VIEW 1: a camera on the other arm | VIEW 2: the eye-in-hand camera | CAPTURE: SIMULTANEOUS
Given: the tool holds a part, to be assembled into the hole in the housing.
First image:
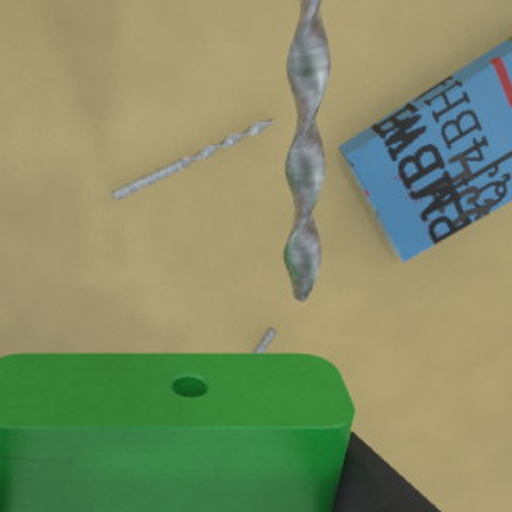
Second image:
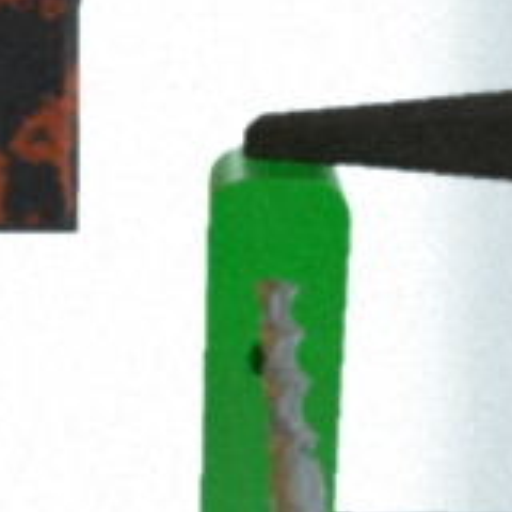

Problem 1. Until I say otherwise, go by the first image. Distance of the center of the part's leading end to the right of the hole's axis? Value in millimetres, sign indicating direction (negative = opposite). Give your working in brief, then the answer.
Leading end at (300, 292), hole at (189, 384)
Gap along the axis ≈ 11.3 mm
Pushed straight in, it lands at (284, 385)
Its miss has a component of 94.4 px to the right
Scale that way ≈ 9.63 px/mm
Offset = 94.4 / 9.63 = 9.8 mm
Answer: 9.8
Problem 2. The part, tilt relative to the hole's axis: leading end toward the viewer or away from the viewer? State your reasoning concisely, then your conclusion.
If it were straight, the part would be seen about 61° from end-on
It's seen about 59° from end-on
Its rear end leans 61 - 59 = 2° toward the viewer, so its leading end points away from the viewer
Answer: away
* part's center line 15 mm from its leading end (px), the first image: (305, 142)
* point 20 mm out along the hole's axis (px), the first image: (204, 208)
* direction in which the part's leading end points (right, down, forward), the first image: [0.12, 0.80, 0.59]
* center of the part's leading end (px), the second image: (277, 287)
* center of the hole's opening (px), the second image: (268, 360)
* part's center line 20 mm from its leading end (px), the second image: (288, 396)
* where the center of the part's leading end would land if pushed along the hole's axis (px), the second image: (273, 252)
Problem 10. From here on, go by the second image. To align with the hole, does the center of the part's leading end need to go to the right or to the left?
left
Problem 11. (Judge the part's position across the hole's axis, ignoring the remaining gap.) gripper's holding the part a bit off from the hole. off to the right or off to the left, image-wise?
to the right
